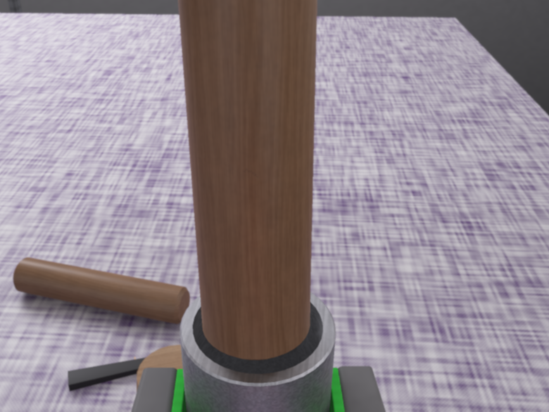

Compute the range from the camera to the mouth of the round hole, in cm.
12.7 cm

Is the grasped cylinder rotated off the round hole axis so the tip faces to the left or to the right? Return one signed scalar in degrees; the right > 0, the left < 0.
1

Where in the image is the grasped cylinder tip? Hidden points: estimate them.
[256, 329]

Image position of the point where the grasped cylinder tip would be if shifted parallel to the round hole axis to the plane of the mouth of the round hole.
[256, 332]

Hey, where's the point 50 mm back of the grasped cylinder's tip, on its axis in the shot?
[250, 95]

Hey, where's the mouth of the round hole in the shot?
[257, 324]

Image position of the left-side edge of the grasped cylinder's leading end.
[212, 330]

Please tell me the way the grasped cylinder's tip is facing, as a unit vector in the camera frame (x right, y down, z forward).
[0.03, 0.90, 0.43]

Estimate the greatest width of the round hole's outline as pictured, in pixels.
130 px

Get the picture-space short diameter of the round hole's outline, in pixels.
90 px

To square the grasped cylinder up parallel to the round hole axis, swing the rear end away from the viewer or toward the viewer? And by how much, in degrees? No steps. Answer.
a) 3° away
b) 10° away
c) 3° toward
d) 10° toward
c

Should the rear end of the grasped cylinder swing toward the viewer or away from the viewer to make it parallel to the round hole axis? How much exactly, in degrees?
toward, 3°

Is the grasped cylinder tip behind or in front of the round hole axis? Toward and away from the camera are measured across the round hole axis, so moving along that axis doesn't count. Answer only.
in front

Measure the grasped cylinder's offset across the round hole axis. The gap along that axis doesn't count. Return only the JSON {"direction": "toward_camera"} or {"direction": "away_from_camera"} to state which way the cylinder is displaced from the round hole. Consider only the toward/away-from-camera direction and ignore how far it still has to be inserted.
{"direction": "toward_camera"}
